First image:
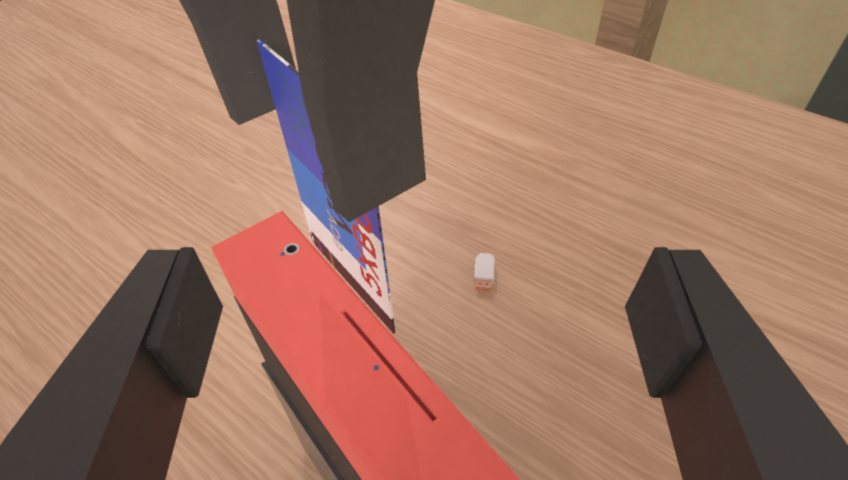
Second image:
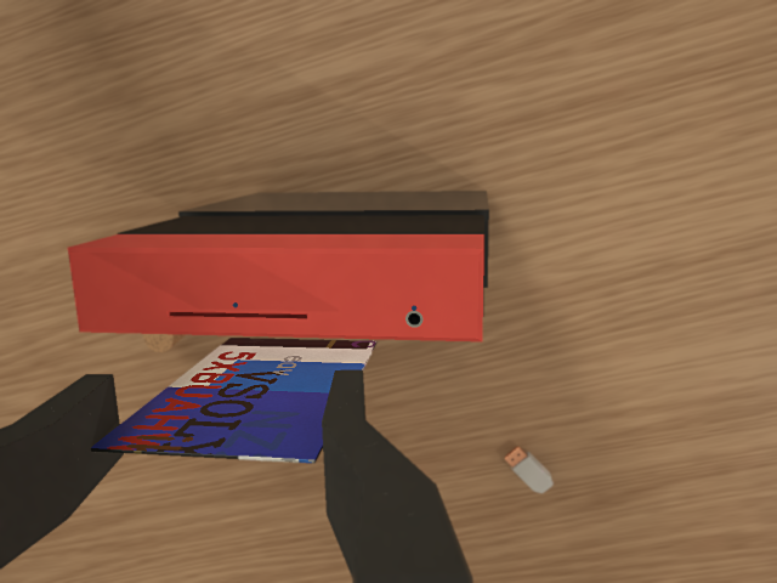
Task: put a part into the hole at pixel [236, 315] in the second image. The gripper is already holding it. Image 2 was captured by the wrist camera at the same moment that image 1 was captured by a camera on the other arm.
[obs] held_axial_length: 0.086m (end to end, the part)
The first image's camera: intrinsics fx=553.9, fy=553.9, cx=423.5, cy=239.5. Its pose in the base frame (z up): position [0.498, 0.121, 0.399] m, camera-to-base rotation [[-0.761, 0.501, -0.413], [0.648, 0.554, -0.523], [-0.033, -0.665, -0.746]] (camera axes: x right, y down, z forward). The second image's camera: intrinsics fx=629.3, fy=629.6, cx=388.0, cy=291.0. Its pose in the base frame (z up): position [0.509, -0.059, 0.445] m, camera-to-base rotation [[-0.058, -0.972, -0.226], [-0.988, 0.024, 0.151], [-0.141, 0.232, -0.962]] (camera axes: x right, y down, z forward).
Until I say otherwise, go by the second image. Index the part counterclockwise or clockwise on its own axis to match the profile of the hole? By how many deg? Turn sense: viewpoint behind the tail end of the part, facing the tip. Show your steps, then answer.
Across its tip, its midline runs from [234, 338] to [372, 342]
Matched to the hole, that would run from [234, 338] to [372, 342]
So it's rolled about 0°
Answer: 0 deg
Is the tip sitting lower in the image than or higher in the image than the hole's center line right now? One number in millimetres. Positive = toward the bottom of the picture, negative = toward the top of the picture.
+5.1
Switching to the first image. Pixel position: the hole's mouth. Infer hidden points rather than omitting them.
[386, 361]
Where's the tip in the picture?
[351, 285]
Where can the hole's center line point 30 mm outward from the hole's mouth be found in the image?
[377, 312]
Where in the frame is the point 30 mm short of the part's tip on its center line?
[339, 229]
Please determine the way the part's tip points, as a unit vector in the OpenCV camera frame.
[0.03, 0.66, 0.75]
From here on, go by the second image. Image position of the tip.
[302, 340]
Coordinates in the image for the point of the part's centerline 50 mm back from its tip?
[254, 394]
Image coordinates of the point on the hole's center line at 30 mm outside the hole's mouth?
[202, 339]
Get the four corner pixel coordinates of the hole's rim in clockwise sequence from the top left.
[170, 312], [304, 314], [304, 319], [170, 316]
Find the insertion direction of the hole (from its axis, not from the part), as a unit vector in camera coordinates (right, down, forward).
[0.14, -0.23, 0.96]
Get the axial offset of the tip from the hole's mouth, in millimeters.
10.4 mm
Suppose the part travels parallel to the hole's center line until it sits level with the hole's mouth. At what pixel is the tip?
[310, 331]
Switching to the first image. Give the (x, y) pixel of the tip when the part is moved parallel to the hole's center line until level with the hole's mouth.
[354, 301]
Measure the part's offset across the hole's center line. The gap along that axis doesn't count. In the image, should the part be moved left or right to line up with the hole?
Right
